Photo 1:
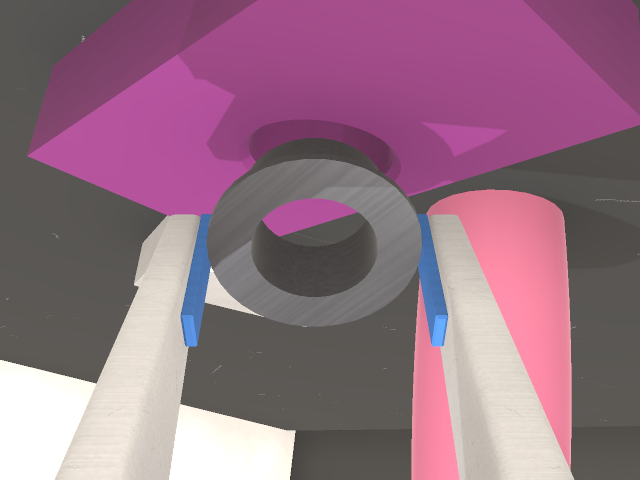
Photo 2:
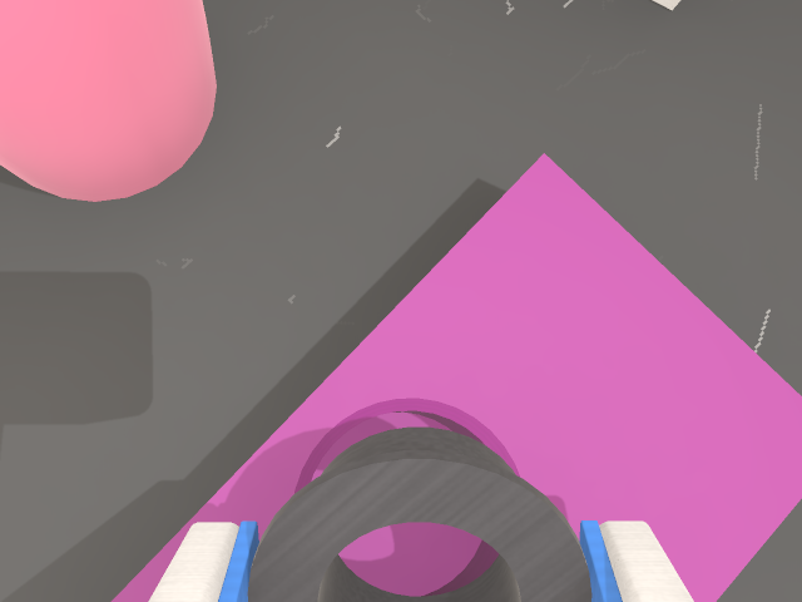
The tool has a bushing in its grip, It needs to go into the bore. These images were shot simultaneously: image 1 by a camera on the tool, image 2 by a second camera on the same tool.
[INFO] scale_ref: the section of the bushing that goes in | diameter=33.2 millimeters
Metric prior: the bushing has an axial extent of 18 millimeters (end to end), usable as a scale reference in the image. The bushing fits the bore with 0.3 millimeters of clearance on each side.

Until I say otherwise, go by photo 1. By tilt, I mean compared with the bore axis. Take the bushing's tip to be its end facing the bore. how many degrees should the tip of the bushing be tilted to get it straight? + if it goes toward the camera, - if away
+30°

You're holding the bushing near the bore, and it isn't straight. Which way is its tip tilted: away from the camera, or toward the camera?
away

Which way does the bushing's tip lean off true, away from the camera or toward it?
Away

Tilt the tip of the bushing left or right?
Right

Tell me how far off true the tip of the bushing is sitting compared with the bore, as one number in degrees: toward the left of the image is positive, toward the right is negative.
4°
